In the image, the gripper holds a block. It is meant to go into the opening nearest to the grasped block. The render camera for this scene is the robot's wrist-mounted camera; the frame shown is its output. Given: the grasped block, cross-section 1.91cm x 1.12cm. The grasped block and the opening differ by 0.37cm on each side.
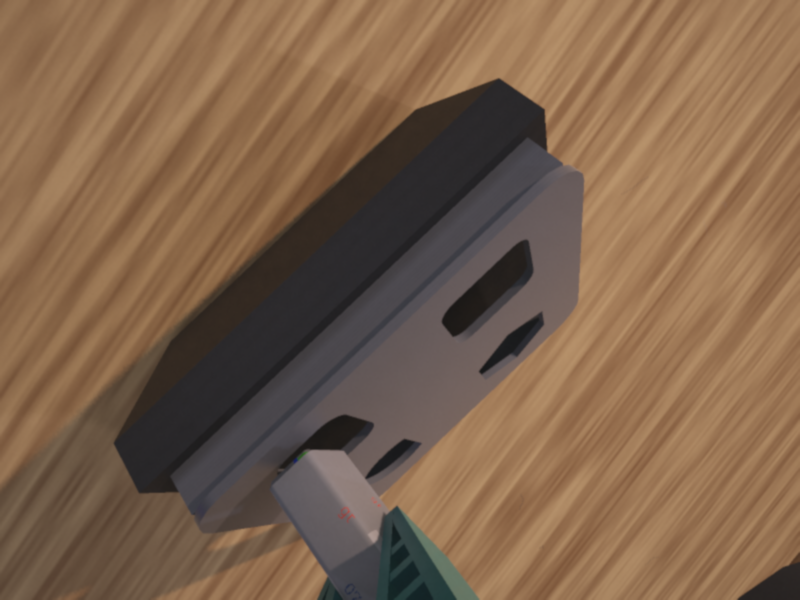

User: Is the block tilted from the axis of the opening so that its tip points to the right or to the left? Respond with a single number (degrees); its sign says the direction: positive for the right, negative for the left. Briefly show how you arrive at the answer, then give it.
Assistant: Tip at (306, 465)
20 mm back along its center line: (366, 548)
If it were straight, that would be at (364, 548)
The difference has a component of 1.5 px to the right
At about 5.53 px/mm, that's 1.5 / 5.53 = 0.3 mm
Its back end leans asin(0.3 / 20) = 1° that way, so its tip points to the left
So: -1
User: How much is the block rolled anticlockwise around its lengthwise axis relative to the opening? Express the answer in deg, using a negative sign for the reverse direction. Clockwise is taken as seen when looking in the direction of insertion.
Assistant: 1
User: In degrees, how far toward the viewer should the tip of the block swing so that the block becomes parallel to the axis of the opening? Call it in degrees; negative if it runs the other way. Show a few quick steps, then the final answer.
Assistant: Tip at (306, 465)
20 mm back along its center line: (366, 548)
If it were straight, that would be at (364, 548)
The difference has a component of 0.7 px away from the viewer
At about 0.77 px/mm, that's 0.7 / 0.77 = 0.9 mm
Its back end leans asin(0.9 / 20) = 3° that way, so its tip points toward the viewer
So: -3
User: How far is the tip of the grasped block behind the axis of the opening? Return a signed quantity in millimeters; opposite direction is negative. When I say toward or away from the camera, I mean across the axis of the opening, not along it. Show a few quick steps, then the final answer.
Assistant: Tip at (306, 465), opening at (329, 448)
Gap along the axis ≈ 1.9 mm
Pushed straight in, it lands at (301, 458)
Its miss has a component of 8.9 px toward the viewer
Scale that way ≈ 1.49 px/mm
Offset = 8.9 / 1.49 = 6.0 mm
So: -6.0
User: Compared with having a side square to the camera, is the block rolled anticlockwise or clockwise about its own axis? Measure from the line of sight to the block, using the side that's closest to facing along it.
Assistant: anticlockwise
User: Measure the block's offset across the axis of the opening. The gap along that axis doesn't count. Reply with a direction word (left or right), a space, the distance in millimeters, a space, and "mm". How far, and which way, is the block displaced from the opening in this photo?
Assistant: left 5.9 mm
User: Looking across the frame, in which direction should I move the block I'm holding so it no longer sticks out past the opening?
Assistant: To the right.
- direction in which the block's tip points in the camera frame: [-0.64, -0.67, 0.38]
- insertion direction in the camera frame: [-0.62, -0.66, 0.42]
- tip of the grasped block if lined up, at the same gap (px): (334, 454)
